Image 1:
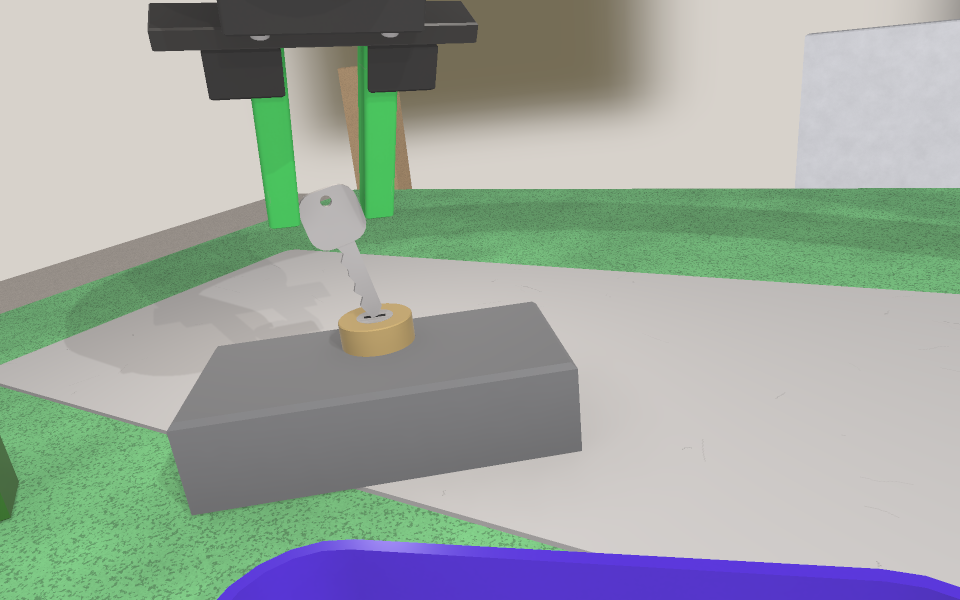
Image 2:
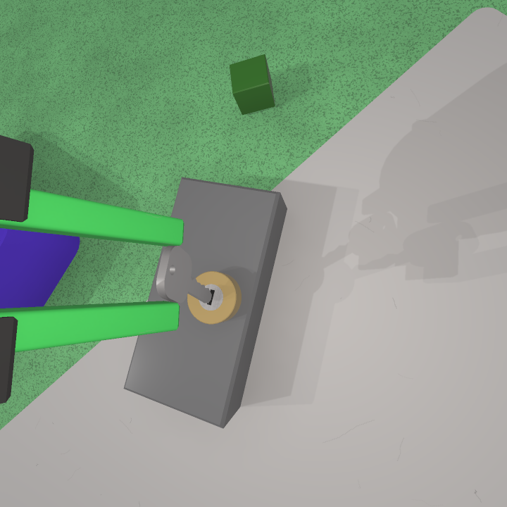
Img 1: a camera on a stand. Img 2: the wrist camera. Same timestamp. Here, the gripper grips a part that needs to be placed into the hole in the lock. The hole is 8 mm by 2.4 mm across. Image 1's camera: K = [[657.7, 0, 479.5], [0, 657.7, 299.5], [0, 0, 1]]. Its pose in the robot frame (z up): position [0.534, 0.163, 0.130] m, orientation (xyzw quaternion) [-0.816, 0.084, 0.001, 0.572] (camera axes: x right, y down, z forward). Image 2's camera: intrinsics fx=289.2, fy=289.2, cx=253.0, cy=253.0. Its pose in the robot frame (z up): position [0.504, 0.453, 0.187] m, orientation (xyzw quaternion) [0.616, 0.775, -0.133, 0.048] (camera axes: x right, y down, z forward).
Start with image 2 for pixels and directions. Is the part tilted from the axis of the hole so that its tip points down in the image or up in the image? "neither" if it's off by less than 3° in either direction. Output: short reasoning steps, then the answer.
Tip at (209, 297)
50 mm back along its center line: (163, 266)
If it were straight, that would be at (155, 296)
The difference has a component of 30.2 px up in the image
At about 2.77 px/mm, that's 30.2 / 2.77 = 10.9 mm
Its tail end leans asin(10.9 / 50) = 13° that way, so its tip points down in the image
So: Down
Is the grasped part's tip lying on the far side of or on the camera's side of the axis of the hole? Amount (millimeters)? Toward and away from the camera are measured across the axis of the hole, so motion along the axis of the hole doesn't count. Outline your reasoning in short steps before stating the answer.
Image 2: tip at (209, 297), hole at (210, 297)
Image 1: tip at (374, 315), hole at (374, 316)
Let g be the gap along the axis, d the offset away from image 2's camera, and s the offset downward in image 2
s ≈ -0.1 mm
In image 2 it looks 0.7 mm out along the axis: 0.38 g + 0.93 d = 0.7
In image 1 it looks 0.2 mm out along the axis: 0.94 g - 0.34 d + 0.06 s = 0.2
Solving: g = 0.4 mm, d = 0.6 mm
So: Far side, 0.6 mm
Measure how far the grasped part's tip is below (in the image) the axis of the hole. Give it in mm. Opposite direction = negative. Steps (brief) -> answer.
Tip at (209, 297), hole at (210, 297)
Gap along the axis ≈ 0.4 mm
Pushed straight in, it lands at (209, 297)
Its miss has a component of 0.3 px up in the image
Scale that way ≈ 1.93 px/mm
Offset = 0.3 / 1.93 = 0.2 mm
So: -0.2
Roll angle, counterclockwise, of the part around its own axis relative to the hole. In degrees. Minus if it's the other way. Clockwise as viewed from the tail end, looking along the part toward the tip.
11
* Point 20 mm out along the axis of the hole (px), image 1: (366, 265)
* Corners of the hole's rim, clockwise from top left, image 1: (364, 316), (385, 313), (385, 315), (364, 318)
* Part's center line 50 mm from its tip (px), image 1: (321, 190)
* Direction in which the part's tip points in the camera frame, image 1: [0.31, 0.87, 0.37]
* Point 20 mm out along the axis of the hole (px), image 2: (194, 297)
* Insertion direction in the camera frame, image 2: [0.24, 0.15, 0.96]
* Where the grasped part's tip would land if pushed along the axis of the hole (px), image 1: (374, 316)
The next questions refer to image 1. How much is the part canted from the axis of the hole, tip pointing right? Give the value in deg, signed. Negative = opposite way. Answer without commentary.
13
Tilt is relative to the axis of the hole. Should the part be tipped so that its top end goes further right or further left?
right
